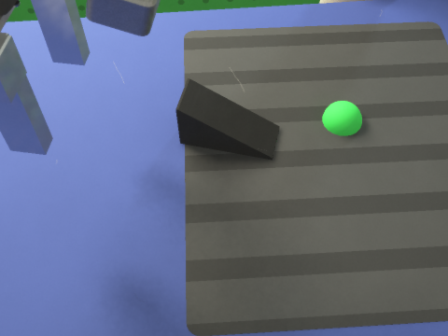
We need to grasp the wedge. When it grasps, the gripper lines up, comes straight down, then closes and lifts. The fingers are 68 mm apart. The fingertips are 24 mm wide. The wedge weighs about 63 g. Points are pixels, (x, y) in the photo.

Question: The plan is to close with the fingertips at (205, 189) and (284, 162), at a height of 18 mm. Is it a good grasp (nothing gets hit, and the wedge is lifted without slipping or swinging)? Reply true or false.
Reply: false
